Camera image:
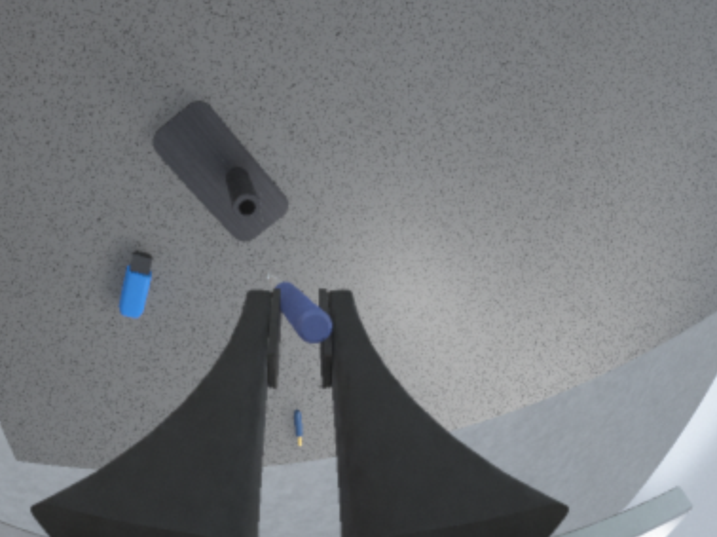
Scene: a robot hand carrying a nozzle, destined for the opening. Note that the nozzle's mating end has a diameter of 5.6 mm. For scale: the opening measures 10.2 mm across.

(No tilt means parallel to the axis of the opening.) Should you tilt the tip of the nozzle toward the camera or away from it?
toward
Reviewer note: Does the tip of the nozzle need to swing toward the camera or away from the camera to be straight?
The tip needs to swing 23° toward the camera.
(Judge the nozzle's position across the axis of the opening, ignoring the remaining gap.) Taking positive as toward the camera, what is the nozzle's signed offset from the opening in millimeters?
+5.9 mm
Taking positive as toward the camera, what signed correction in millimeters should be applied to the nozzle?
-5.9 mm
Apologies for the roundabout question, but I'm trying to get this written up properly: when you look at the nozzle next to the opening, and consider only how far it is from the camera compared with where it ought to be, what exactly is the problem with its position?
It's too close to the camera
